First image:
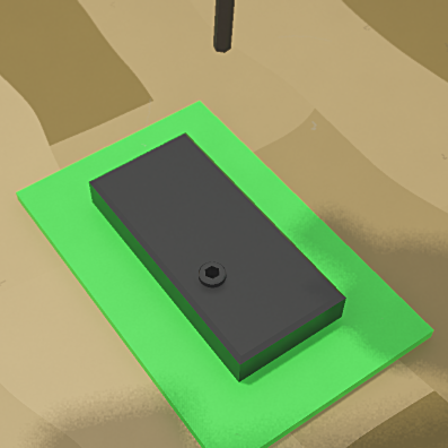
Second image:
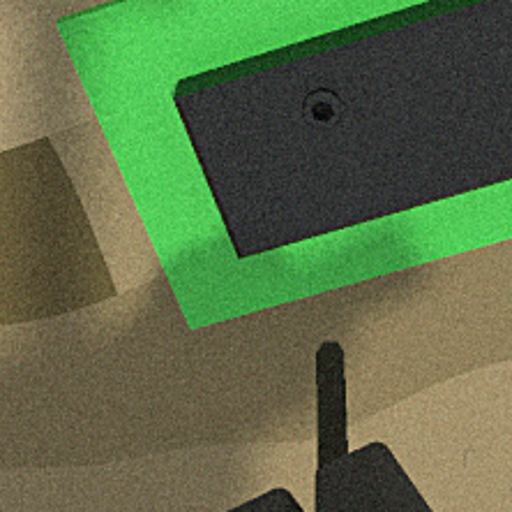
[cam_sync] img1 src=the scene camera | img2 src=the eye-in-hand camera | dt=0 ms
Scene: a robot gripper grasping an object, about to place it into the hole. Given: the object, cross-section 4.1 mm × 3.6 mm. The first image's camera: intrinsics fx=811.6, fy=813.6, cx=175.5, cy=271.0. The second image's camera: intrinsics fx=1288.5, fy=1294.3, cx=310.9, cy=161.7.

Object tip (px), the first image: (222, 48)
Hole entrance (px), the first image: (212, 272)
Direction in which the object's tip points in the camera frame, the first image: [-0.01, 0.59, 0.81]
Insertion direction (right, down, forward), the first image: [0.03, 0.58, 0.81]
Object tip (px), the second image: (330, 350)
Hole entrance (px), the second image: (322, 111)
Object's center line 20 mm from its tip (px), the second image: (332, 440)
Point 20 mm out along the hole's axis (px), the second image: (322, 152)
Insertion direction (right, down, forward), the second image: [0.00, -0.43, 0.90]
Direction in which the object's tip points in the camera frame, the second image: [0.00, -0.47, 0.88]
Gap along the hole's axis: 85 mm
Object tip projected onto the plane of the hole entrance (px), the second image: (326, 121)
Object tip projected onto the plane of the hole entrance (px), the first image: (218, 268)
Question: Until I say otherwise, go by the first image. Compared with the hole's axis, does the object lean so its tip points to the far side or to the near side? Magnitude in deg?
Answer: Near side, 1.0°
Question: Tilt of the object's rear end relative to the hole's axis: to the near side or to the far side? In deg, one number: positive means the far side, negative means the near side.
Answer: 1.0
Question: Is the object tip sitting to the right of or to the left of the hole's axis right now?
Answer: Right
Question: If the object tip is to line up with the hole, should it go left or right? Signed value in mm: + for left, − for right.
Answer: 2
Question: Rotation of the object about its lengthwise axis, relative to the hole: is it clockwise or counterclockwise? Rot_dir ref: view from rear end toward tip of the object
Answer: Counterclockwise
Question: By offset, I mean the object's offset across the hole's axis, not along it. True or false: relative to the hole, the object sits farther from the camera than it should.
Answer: True
